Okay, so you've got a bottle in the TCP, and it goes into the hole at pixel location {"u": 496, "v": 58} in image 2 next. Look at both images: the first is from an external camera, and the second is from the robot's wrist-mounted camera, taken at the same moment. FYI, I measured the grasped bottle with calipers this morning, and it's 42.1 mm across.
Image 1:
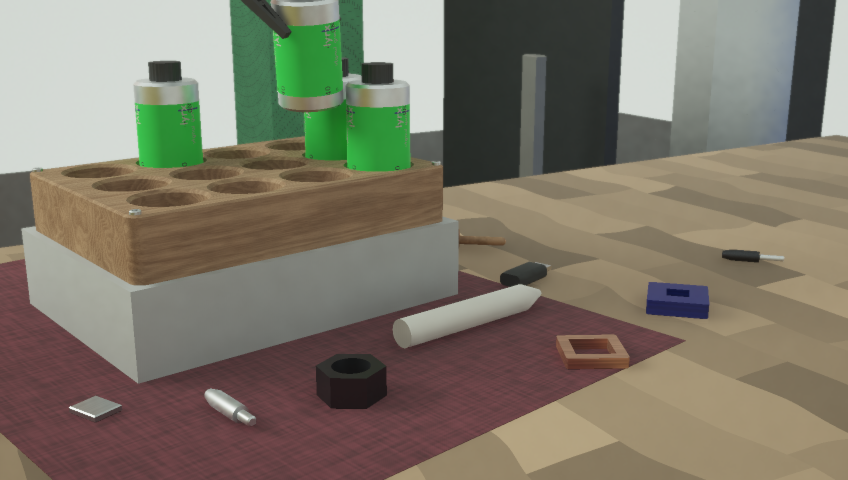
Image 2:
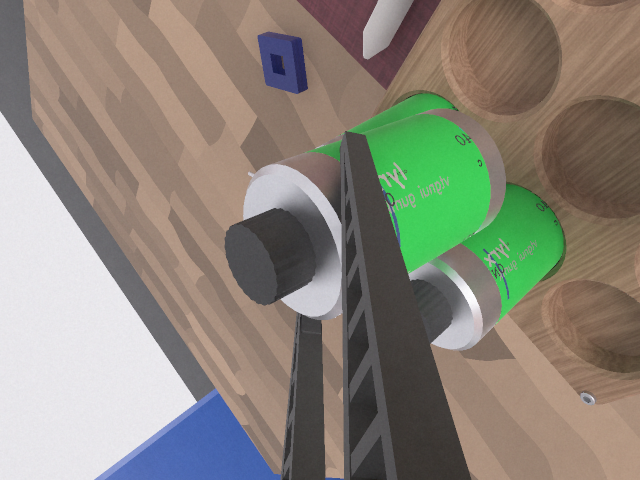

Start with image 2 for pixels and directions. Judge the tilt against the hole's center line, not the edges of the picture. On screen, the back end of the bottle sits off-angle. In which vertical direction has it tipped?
Up
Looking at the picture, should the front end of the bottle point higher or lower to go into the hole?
higher
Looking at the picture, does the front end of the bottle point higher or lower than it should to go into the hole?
lower
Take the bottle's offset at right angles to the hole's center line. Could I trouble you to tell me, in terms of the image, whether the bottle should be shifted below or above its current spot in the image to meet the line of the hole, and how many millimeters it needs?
Above, 24.4 mm
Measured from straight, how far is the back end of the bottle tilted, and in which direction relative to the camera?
4°, toward the camera
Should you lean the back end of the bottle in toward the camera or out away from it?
away
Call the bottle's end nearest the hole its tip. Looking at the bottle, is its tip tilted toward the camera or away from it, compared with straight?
away
